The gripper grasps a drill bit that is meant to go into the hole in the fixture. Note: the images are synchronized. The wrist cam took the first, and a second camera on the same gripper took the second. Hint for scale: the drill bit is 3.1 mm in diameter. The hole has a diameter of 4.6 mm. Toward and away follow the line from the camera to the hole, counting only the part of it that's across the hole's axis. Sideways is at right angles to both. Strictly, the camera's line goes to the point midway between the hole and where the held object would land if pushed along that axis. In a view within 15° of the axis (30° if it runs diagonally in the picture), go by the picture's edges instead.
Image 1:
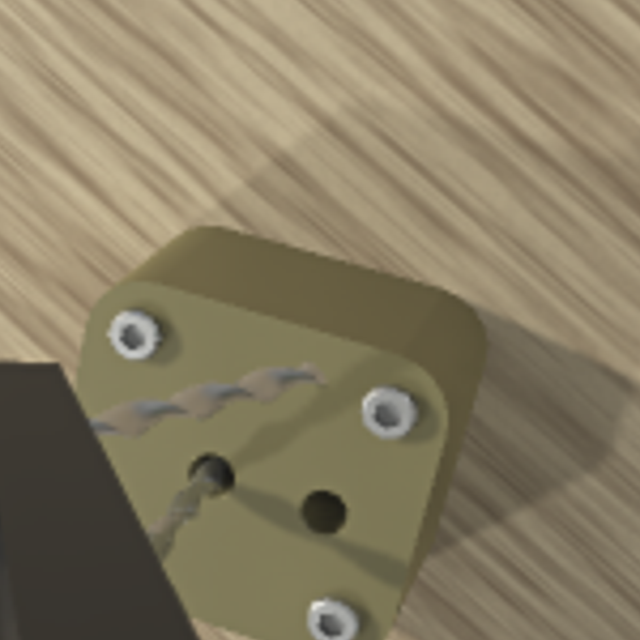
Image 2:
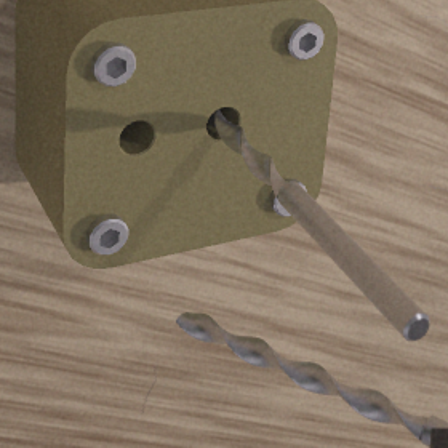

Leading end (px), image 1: x=315, y=373
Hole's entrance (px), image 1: x=324, y=513
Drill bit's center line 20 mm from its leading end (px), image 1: x=145, y=416
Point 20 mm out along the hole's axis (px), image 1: x=269, y=599
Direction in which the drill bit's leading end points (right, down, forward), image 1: [0.80, -0.18, 0.58]
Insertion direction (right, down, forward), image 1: [0.40, -0.32, 0.86]
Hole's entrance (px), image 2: x=137, y=138
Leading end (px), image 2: x=183, y=318
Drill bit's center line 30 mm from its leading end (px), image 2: x=408, y=420
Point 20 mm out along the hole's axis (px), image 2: x=203, y=222
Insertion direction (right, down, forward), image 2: [-0.46, -0.33, 0.83]
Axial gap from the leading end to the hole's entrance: 12 mm
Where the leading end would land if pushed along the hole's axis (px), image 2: x=147, y=263
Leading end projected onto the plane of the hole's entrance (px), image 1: x=346, y=333
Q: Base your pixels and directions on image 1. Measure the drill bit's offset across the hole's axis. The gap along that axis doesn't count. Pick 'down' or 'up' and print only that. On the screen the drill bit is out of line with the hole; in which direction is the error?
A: up
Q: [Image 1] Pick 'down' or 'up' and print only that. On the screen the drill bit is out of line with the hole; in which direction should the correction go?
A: down
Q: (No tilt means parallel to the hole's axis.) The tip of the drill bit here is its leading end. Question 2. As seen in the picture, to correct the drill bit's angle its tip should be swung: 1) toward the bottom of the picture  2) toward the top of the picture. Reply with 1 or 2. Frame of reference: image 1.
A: 2
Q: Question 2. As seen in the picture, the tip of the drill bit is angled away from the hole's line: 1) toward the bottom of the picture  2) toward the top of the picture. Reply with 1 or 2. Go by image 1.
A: 1
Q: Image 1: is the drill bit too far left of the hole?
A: no
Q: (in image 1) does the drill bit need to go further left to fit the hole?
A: yes
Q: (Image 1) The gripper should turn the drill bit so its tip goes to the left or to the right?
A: So the tip goes to the left.
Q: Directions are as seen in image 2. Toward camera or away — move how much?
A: 17 mm toward the camera.
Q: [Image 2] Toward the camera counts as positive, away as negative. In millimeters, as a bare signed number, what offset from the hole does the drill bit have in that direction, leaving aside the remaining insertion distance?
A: -17
